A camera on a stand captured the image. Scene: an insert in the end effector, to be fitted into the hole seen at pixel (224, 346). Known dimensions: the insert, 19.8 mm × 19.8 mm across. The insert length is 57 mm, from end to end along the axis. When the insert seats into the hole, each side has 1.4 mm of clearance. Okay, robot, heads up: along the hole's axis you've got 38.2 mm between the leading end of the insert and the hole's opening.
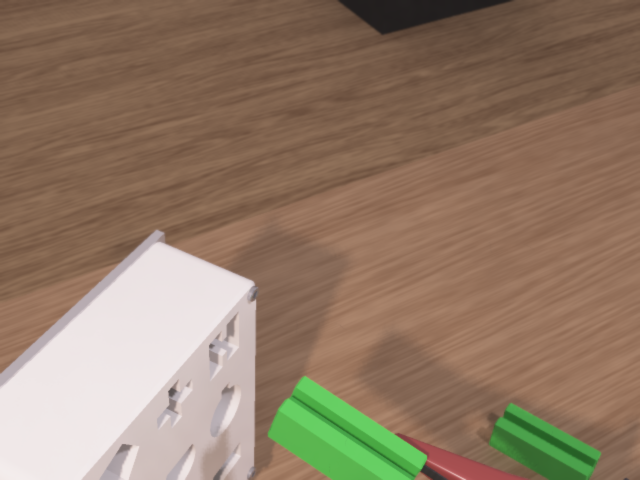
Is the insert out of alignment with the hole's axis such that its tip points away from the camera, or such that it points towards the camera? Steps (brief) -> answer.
If it were straight, the insert would be seen about 73° from end-on
It's seen about 84° from end-on
Its tail end leans 84 - 73 = 11° away from the camera, so its tip points towards the camera
So: Towards
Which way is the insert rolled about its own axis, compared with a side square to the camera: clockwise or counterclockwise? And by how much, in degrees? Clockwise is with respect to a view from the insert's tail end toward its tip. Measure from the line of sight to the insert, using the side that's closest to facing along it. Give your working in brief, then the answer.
Across its tip, its midline runs from (272, 421) to (296, 389)
Square to the camera, that would run from (272, 425) to (297, 385)
So it's rolled about 33° clockwise
So: Clockwise, 33 degrees
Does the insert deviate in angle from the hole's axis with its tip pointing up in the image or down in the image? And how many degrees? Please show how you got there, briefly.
Tip at (284, 405)
50 mm back along its center line: (392, 476)
If it were straight, that would be at (400, 459)
The difference has a component of 19.4 px down in the image
At about 2.68 px/mm, that's 19.4 / 2.68 = 7.2 mm
Its tail end leans asin(7.2 / 50) = 8° that way, so its tip points up in the image
So: Up, 8 degrees
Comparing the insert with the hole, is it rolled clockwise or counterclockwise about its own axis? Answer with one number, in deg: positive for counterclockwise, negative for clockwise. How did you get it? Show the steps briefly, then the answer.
Across its tip, its midline runs from (272, 421) to (296, 389)
Matched to the hole, that would run from (272, 421) to (296, 389)
So it's rolled about 0°
So: 0
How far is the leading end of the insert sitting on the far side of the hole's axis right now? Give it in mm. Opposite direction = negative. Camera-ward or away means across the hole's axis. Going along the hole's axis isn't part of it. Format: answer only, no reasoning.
-10.6
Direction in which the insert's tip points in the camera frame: [-0.84, -0.52, 0.17]
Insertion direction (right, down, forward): [-0.88, -0.35, 0.32]
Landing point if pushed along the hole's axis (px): (203, 367)
